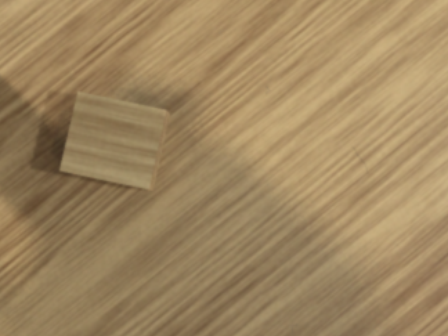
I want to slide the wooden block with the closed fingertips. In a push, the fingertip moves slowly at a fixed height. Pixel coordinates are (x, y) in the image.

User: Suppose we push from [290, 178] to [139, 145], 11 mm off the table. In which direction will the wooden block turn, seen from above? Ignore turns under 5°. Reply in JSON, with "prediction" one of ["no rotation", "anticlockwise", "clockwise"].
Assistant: {"prediction": "no rotation"}
